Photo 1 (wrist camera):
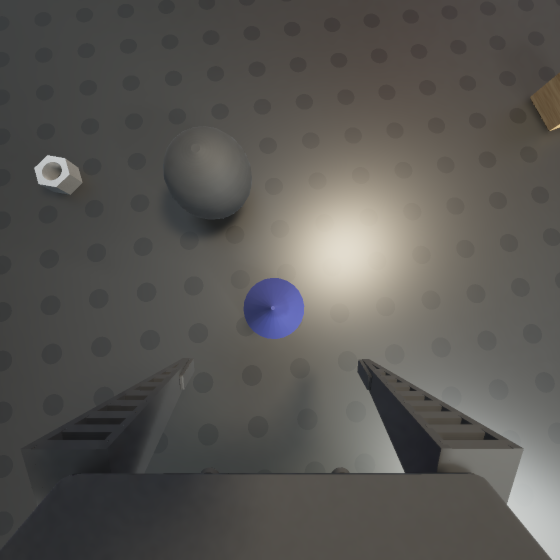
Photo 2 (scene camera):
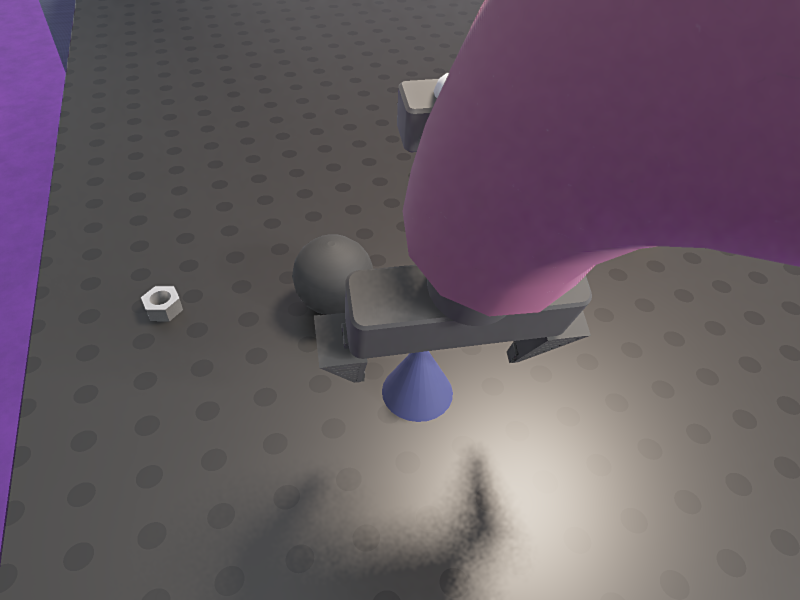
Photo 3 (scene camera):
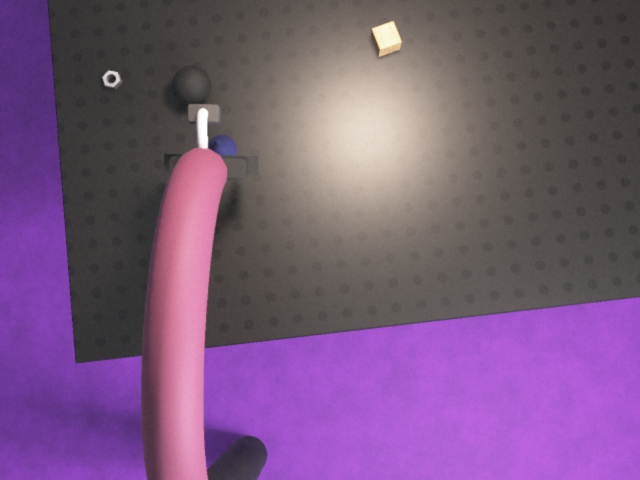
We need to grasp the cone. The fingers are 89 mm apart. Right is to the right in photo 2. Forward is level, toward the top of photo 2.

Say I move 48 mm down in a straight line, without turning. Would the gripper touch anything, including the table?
No
